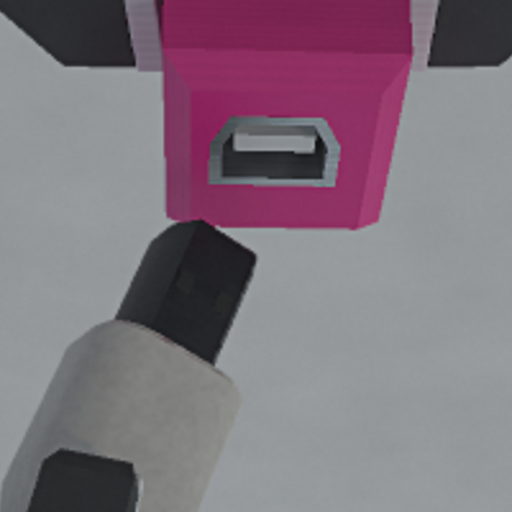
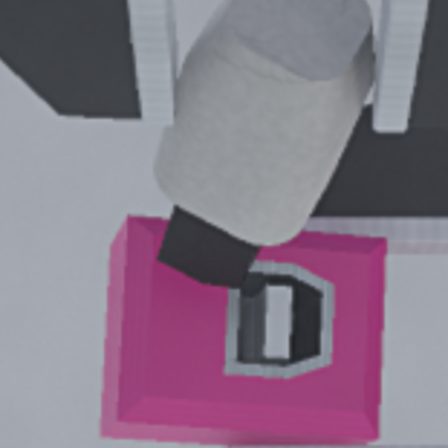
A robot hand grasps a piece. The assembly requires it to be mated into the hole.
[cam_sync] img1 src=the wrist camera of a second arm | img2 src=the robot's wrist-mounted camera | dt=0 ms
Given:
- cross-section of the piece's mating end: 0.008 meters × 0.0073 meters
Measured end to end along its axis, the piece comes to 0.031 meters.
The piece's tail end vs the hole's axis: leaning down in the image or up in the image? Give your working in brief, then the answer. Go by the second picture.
Tip at [213, 247]
30 mm back along its center line: [297, 24]
If it were straight, that would be at [287, 160]
The difference has a component of 144.0 px up in the image
At about 13.88 px/mm, that's 144.0 / 13.88 = 10.4 mm
Its tail end leans asin(10.4 / 30) = 20° that way, so its tip points down in the image
Final answer: up

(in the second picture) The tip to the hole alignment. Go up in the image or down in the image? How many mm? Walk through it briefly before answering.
Tip at [213, 247], hole at [280, 320]
Gap along the axis ≈ 4.9 mm
Pushed straight in, it lands at [204, 258]
Its miss has a component of 58.6 px up in the image
Scale that way ≈ 11.14 px/mm
Offset = 58.6 / 11.14 = 5.3 mm
Final answer: down, 5.3 mm

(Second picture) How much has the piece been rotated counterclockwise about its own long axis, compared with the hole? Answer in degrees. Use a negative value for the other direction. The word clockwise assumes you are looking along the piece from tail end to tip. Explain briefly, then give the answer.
Across its tip, its midline runs from [176, 227] to [251, 267]
Matched to the hole, that would run from [171, 243] to [255, 251]
So it's rolled about 27° clockwise
Final answer: -27

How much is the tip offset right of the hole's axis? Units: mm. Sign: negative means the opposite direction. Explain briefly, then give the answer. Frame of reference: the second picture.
Tip at [213, 247], hole at [280, 320]
Gap along the axis ≈ 4.9 mm
Pushed straight in, it lands at [204, 258]
Its miss has a component of 76.1 px left
Scale that way ≈ 11.09 px/mm
Offset = 76.1 / 11.09 = 6.9 mm
Final answer: -6.9

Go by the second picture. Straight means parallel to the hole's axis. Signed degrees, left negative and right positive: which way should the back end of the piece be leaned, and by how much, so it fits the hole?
-2°

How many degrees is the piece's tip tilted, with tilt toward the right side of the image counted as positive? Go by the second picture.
-2°
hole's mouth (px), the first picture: [274, 151]
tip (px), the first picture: [210, 250]
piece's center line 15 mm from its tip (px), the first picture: [141, 403]
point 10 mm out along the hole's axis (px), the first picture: [275, 261]
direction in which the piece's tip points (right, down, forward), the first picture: [0.34, -0.83, 0.44]
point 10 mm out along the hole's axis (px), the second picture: [304, 300]
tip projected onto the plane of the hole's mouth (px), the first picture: [211, 198]

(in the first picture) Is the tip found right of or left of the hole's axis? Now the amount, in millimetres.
left, 5.1 mm
